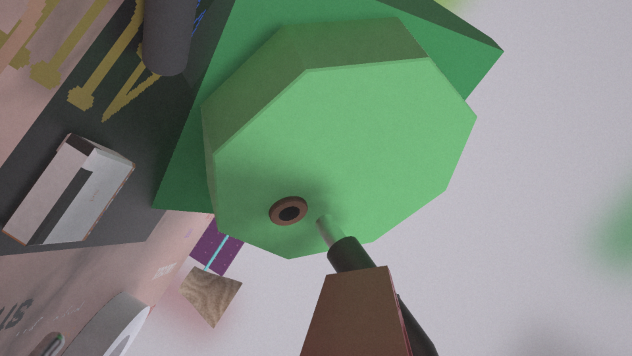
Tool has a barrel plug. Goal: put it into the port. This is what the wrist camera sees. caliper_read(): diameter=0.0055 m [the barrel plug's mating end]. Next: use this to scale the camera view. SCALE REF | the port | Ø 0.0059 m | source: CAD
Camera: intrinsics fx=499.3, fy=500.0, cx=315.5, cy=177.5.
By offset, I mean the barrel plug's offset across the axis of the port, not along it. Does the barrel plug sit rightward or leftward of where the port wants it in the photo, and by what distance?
Rightward, 7.7 mm

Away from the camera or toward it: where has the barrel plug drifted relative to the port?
Away from it

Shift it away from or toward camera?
Toward

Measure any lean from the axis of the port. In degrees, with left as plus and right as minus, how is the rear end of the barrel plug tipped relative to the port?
-10.7°
